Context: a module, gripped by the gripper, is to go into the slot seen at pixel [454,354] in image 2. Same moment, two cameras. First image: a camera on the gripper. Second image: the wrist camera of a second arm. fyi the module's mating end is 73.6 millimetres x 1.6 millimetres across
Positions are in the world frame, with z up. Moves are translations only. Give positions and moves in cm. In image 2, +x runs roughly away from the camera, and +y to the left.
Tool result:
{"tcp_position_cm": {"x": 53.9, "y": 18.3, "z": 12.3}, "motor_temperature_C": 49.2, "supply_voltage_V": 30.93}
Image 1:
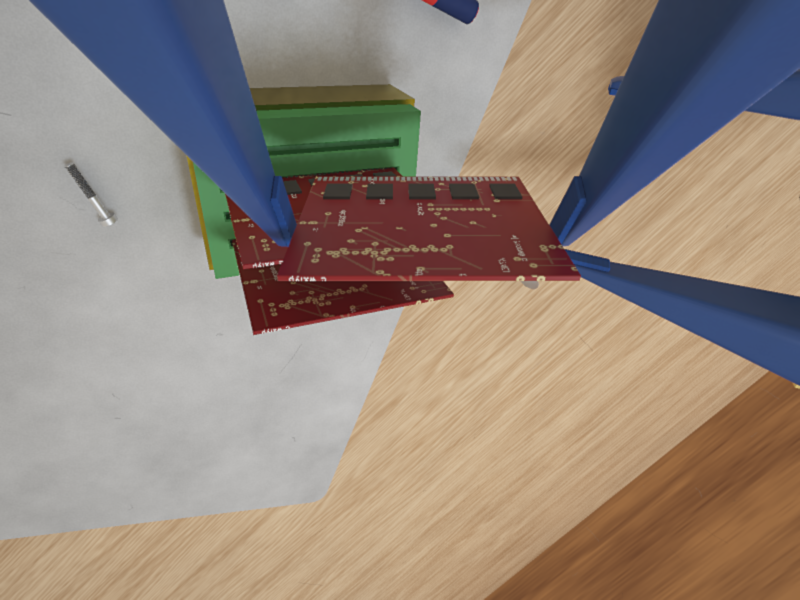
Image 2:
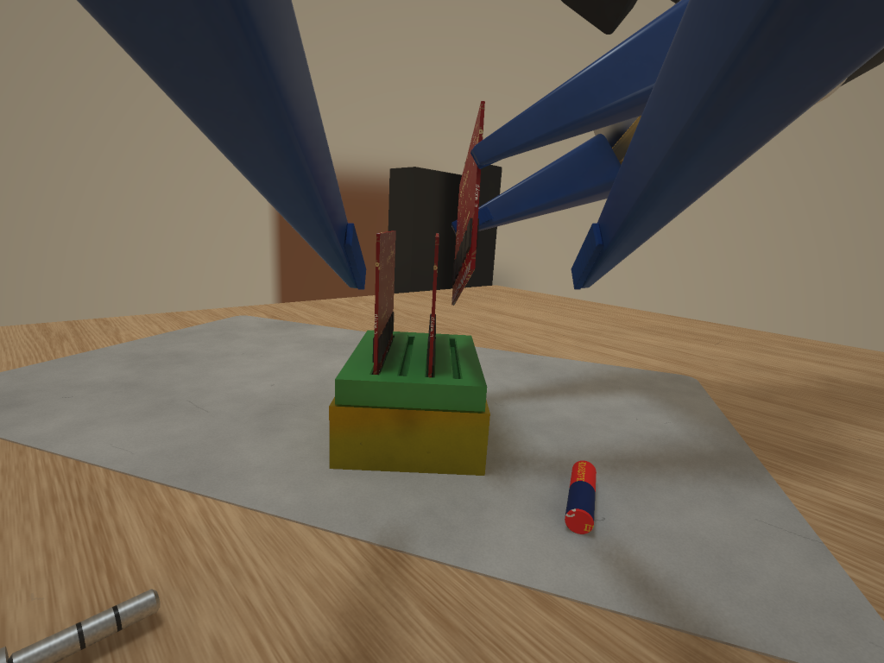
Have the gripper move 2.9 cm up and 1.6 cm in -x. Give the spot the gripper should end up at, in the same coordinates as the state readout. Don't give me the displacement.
{"x": 52.3, "y": 18.3, "z": 15.2}

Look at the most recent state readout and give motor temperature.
49.2 C
